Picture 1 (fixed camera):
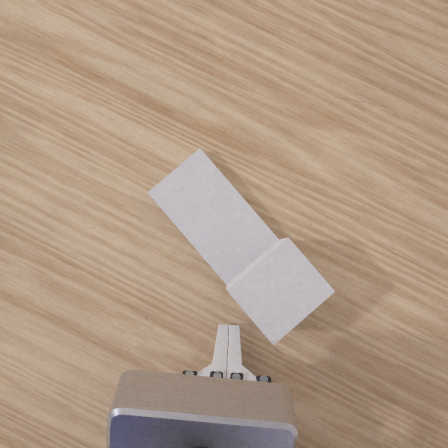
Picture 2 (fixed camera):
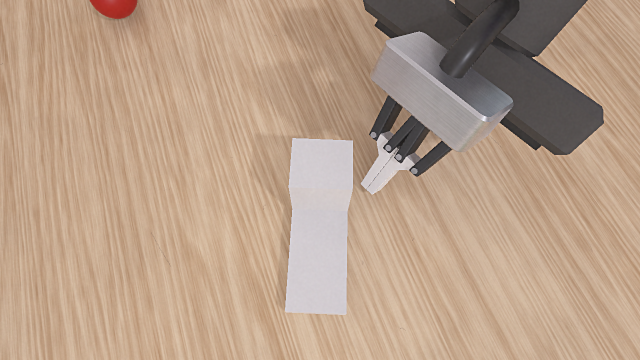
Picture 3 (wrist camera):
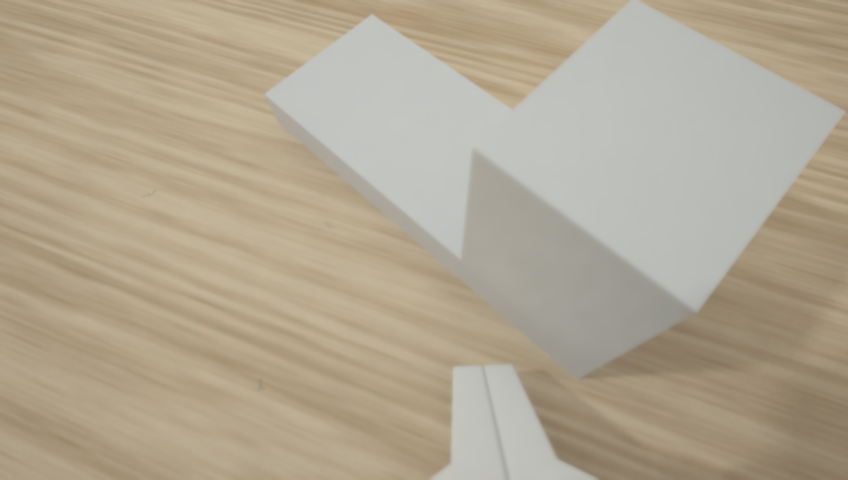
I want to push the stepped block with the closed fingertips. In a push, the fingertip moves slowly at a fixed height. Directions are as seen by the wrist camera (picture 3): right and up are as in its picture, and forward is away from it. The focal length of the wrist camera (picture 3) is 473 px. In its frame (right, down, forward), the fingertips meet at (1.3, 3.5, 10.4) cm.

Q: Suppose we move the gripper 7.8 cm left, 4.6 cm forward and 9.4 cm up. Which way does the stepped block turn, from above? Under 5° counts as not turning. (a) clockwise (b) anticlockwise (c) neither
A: c
